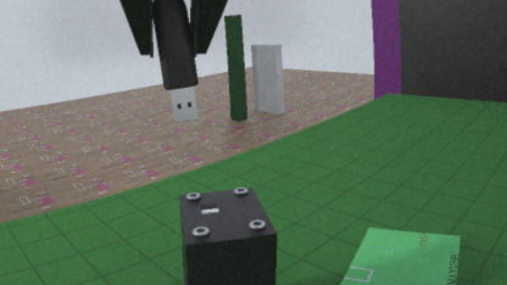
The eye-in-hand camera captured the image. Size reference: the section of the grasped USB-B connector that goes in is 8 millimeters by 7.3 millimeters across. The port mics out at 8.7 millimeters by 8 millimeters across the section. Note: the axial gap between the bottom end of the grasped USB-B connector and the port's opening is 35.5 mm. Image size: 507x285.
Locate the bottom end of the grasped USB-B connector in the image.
(186, 119)
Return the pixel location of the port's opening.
(210, 208)
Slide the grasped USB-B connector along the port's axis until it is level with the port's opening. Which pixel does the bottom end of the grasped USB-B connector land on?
(192, 210)
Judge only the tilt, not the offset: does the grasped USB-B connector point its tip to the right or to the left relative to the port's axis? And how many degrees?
4° right
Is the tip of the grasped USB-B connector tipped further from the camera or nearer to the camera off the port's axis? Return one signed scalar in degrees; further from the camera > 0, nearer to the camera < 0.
-2
